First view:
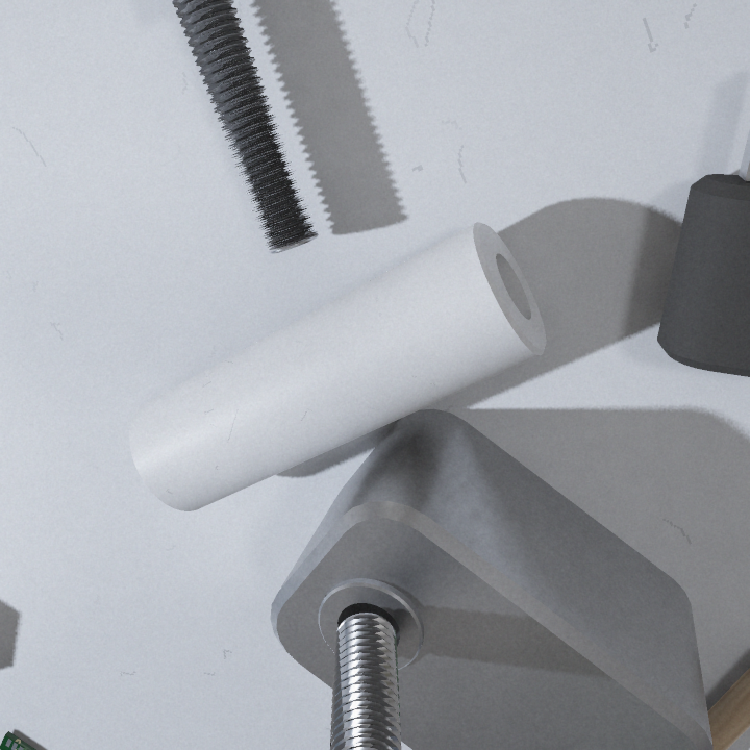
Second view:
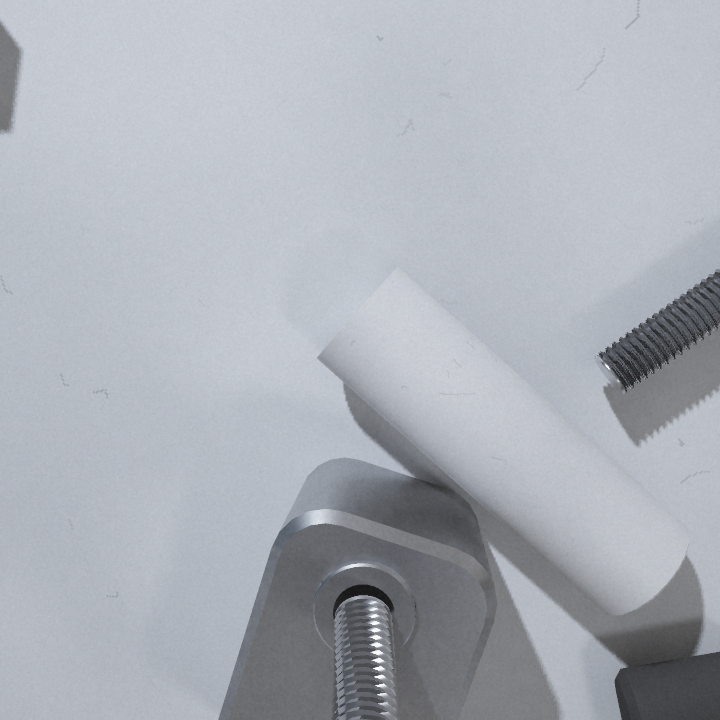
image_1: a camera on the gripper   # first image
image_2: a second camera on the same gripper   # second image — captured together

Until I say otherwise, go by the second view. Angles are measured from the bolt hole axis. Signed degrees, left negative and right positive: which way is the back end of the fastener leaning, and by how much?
+6°

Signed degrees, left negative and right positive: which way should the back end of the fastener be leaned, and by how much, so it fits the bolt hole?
-6°

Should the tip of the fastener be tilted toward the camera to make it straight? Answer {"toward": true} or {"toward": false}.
{"toward": false}
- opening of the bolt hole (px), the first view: x=368, y=630
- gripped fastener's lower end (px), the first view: x=365, y=635
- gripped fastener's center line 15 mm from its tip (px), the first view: x=365, y=705
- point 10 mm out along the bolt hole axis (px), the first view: x=351, y=672
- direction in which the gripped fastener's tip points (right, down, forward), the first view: [0.00, -0.38, 0.93]
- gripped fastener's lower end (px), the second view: x=363, y=617
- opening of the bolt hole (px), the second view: x=363, y=614
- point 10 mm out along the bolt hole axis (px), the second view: x=359, y=642
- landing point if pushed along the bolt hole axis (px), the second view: x=363, y=613
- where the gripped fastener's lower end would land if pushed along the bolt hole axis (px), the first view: x=368, y=630

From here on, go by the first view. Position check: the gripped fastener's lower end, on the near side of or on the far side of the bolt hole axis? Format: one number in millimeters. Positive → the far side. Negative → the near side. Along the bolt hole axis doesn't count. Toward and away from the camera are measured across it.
0.0
